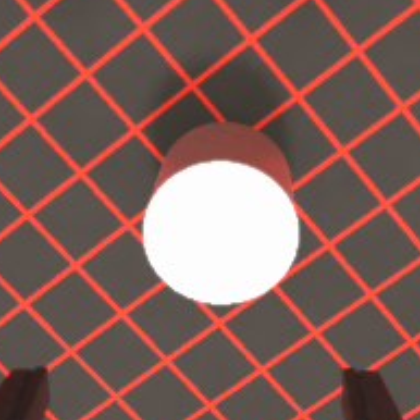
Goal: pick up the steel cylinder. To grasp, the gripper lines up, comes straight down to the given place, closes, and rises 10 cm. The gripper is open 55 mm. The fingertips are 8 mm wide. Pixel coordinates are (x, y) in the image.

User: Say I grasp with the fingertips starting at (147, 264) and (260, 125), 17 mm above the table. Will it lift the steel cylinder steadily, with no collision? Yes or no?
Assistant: Yes
